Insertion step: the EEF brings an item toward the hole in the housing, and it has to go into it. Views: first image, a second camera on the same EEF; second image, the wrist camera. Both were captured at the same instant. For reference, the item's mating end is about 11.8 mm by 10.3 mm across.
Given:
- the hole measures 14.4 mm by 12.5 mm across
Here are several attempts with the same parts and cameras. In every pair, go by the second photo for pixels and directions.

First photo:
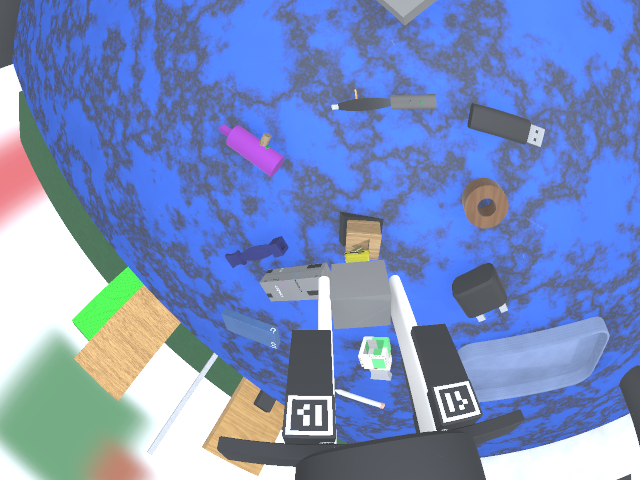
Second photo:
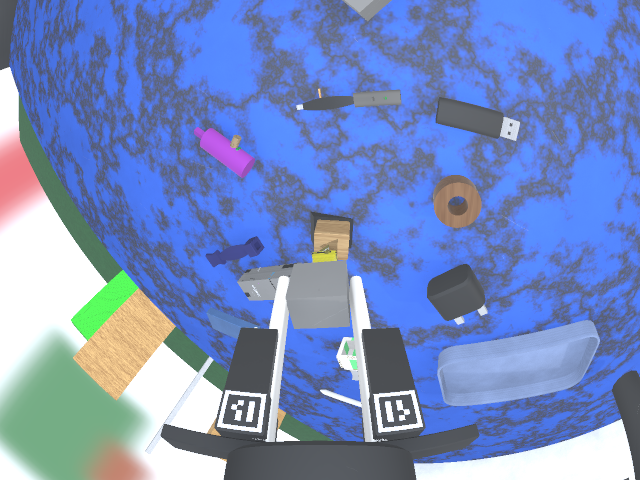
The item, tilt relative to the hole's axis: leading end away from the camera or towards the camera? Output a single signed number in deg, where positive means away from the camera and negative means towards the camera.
5
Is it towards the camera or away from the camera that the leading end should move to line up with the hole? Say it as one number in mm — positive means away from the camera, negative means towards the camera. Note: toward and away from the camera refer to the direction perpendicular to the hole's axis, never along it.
-2.7
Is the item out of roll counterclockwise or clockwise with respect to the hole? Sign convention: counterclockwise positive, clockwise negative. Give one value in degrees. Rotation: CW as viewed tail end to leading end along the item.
8
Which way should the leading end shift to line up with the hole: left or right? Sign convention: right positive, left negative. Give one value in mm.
3.8
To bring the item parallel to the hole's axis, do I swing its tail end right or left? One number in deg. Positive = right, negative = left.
-2
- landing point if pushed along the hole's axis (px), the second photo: [325, 249]

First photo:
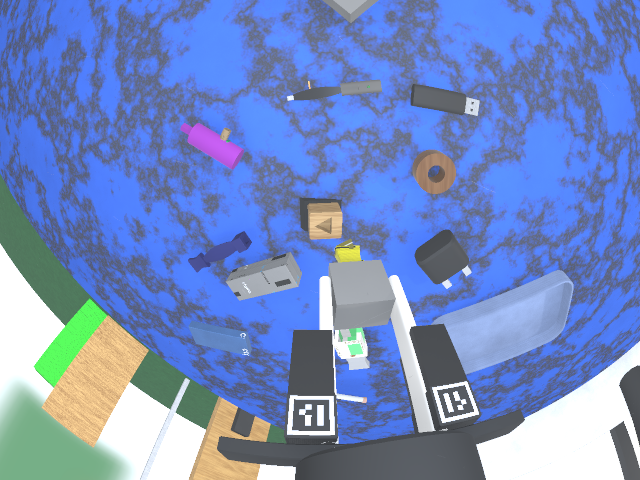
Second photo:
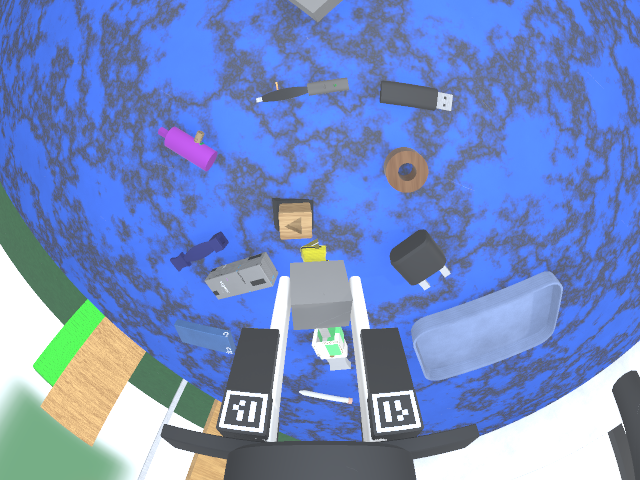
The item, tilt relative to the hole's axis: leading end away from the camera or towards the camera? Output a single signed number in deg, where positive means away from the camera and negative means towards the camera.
-8
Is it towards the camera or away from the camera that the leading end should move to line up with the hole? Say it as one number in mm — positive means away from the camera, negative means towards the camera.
-5.2
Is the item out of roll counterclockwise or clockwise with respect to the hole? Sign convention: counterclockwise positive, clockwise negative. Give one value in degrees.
0
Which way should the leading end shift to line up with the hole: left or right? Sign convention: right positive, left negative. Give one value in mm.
-10.9
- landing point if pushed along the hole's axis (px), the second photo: [310, 230]
